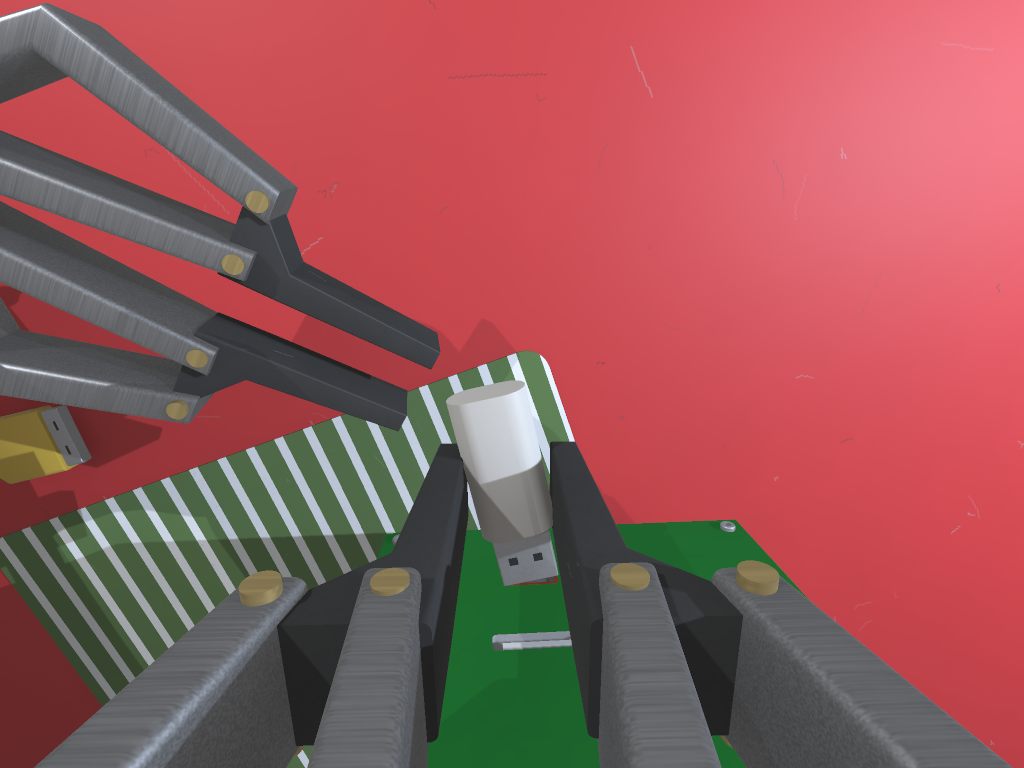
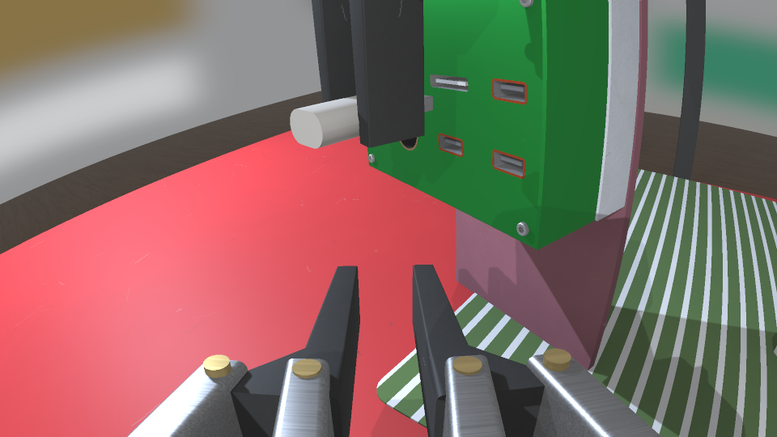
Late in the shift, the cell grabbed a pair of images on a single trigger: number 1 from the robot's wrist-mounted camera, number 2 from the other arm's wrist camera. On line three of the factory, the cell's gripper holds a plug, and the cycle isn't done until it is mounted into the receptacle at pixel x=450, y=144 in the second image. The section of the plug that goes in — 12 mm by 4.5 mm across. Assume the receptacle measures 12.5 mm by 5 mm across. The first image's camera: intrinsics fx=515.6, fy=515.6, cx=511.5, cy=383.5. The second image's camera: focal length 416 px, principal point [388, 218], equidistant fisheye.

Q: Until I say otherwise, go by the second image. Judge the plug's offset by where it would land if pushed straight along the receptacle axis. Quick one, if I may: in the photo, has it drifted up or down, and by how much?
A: Up, 16.6 mm
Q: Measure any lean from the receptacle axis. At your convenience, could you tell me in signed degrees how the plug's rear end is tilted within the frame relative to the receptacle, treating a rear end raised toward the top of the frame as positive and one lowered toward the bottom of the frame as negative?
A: -3.0°
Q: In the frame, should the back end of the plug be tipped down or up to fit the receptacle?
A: up
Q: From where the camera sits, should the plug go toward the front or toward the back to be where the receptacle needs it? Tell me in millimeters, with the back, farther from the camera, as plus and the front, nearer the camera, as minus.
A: +6.2 mm
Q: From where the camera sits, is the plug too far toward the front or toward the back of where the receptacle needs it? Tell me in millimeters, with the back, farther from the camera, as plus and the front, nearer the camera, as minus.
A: -6.2 mm
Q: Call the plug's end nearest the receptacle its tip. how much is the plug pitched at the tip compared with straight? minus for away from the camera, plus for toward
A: -11.6°
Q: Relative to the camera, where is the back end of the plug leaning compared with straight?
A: Toward the camera
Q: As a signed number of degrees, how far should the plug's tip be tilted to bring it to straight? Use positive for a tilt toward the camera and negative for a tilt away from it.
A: +11.6°
